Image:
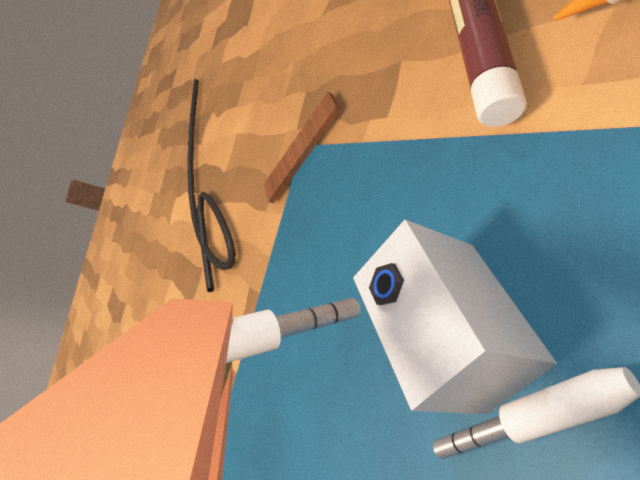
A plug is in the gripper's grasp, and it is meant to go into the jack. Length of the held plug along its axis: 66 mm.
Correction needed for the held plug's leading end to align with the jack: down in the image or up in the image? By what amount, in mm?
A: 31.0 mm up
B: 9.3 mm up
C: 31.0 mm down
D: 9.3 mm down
B
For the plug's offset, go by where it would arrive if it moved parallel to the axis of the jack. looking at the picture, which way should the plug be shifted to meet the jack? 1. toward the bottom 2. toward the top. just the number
2
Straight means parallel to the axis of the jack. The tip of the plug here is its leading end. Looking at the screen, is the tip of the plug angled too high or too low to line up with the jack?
Too high
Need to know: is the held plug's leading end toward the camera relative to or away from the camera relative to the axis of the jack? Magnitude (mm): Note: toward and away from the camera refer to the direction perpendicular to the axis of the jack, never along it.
Away, 2.5 mm
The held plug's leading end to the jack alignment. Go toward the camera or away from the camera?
Toward
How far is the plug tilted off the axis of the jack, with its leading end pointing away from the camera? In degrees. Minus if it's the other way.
-3
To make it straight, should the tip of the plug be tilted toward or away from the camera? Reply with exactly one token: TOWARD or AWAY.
AWAY
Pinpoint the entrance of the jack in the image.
x=383, y=283
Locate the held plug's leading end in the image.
x=356, y=307
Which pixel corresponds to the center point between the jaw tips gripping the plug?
x=204, y=336
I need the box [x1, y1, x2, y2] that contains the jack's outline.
[376, 273, 391, 294]
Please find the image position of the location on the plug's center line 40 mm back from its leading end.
x=238, y=337
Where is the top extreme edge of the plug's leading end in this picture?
x=355, y=300
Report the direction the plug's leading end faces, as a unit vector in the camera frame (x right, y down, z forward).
[0.85, -0.14, 0.51]
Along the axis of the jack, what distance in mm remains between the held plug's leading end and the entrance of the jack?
7.1 mm
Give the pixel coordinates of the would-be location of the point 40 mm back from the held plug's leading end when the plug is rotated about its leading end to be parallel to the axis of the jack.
x=245, y=283
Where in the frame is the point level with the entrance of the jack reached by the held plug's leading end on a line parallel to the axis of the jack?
x=372, y=310
